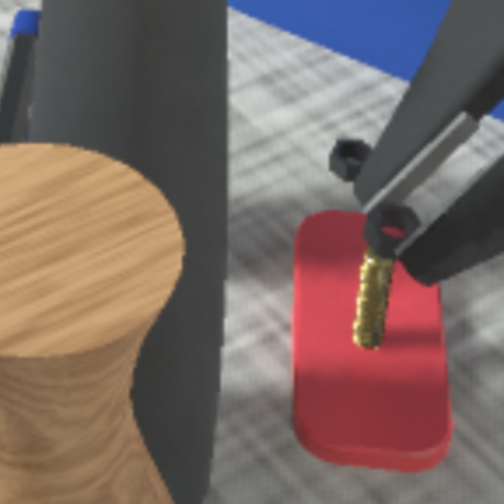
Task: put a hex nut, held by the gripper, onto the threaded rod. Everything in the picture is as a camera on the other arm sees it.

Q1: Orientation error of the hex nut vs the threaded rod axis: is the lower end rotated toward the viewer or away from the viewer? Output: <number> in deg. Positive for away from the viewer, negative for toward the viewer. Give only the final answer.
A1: 3
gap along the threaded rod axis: 8.8 mm
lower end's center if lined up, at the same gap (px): (384, 220)
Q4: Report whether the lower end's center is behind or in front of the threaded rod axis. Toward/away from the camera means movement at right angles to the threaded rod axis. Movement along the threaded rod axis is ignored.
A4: in front
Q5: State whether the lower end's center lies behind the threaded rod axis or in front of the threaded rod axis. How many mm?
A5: in front, 5.5 mm
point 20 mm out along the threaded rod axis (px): (391, 175)
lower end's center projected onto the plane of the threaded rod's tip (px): (386, 275)
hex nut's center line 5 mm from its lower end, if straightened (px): (393, 221)
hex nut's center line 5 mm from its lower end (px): (395, 222)
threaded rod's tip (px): (379, 254)
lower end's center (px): (391, 241)
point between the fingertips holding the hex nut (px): (386, 237)
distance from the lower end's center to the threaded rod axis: 5.7 mm
